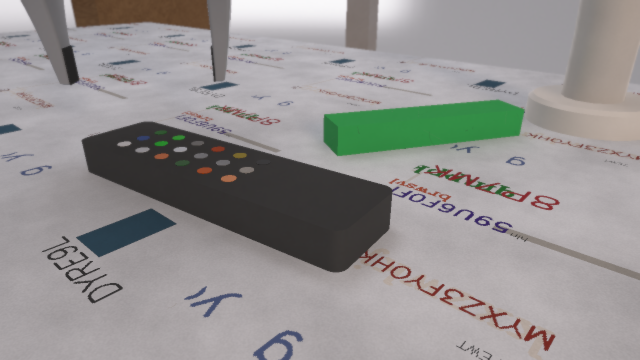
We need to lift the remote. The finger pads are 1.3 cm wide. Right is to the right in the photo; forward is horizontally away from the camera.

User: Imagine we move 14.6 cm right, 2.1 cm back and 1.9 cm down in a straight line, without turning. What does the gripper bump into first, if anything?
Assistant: Nothing
